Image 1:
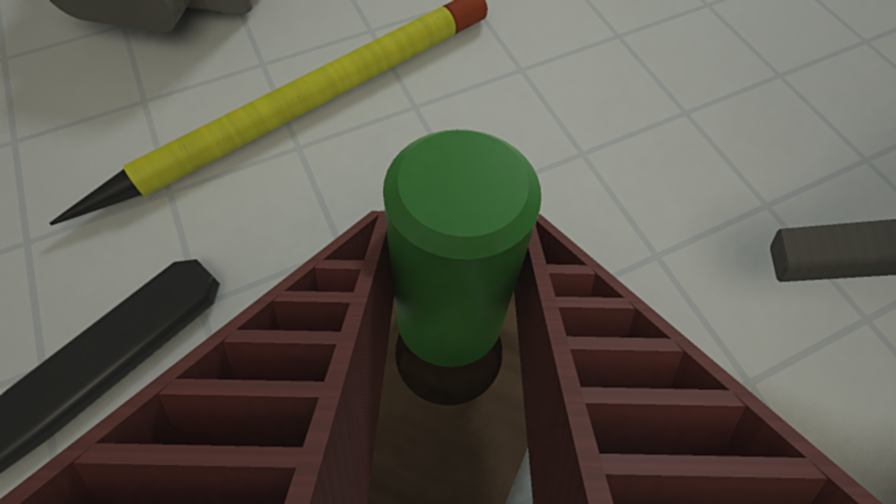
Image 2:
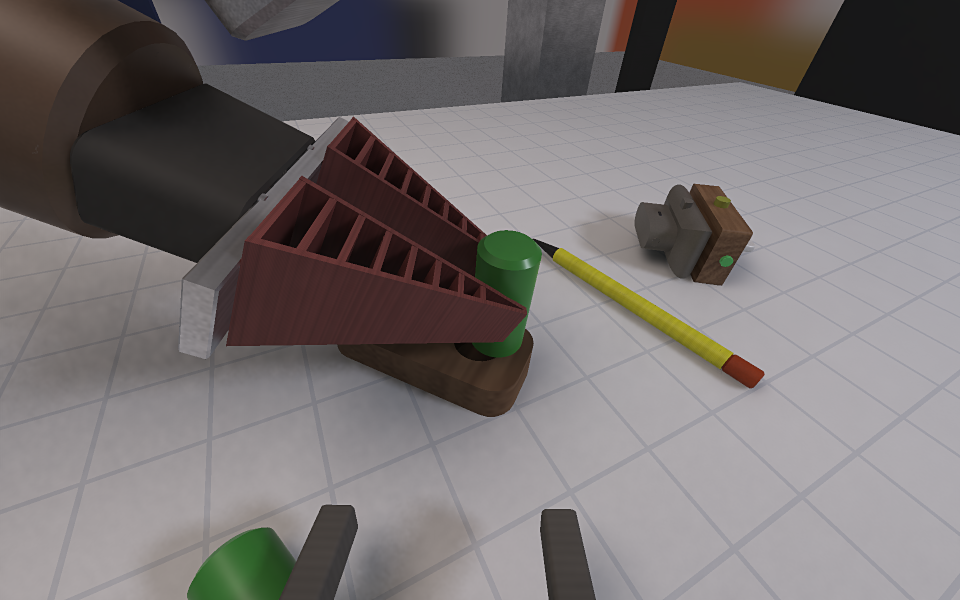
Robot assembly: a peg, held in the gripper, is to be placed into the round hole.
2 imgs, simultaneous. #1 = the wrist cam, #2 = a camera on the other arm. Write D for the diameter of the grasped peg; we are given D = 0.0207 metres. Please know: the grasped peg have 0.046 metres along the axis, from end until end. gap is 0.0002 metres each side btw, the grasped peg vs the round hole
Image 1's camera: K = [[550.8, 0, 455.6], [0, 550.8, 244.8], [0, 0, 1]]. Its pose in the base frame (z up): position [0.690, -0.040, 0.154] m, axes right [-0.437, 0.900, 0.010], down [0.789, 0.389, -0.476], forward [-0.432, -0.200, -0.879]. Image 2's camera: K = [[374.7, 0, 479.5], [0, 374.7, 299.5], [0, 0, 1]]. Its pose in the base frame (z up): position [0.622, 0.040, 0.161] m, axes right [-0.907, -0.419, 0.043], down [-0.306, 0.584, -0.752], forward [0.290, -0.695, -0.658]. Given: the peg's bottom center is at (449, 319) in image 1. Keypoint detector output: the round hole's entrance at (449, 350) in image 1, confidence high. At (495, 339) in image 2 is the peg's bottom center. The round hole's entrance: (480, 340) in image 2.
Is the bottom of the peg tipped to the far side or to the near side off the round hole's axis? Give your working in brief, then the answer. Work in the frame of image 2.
If it were straight, the peg would be seen about 43° from end-on
It's seen about 41° from end-on
Its top leans 43 - 41 = 2° to the near side, so its bottom points to the far side
Answer: Far side

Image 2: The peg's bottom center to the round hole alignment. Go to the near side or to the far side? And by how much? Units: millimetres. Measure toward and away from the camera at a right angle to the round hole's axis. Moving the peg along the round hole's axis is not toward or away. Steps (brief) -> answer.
Image 2: bottom at (495, 339), round hole at (480, 340)
Image 1: bottom at (449, 319), round hole at (449, 350)
Let g be the gap along the axis, d the offset away from image 2's camera, and s the offset to the right in image 2
s ≈ 6.2 mm
In image 2 it looks 0.7 mm out along the axis: 0.68 g + 0.74 d - 0.02 s = 0.7
In image 1 it looks 0.1 mm across the axis (right is positive): -0.99 d + 0.11 s = 0.1
Solving: g = 0.6 mm, d = 0.6 mm
Answer: 0.6 mm to the near side

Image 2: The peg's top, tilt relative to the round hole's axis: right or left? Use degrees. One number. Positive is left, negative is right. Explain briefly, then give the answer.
Bottom at (495, 339)
30 mm back along its center line: (504, 283)
If it were straight, that would be at (501, 281)
The difference has a component of 2.7 px right
At about 2.89 px/mm, that's 2.7 / 2.89 = 0.9 mm
Its top leans asin(0.9 / 30) = 2° that way, so its bottom points left
Answer: -2
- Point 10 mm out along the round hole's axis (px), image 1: (448, 333)
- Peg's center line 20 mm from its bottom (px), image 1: (454, 273)
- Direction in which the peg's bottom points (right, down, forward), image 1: [-0.05, 0.50, 0.86]
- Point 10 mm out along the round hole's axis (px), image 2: (481, 323)
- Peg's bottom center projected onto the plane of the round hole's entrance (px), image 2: (495, 341)
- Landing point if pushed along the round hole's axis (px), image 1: (449, 320)

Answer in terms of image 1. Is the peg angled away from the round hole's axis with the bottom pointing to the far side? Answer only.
No

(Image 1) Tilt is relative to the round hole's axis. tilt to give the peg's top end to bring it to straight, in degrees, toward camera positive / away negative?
+2°
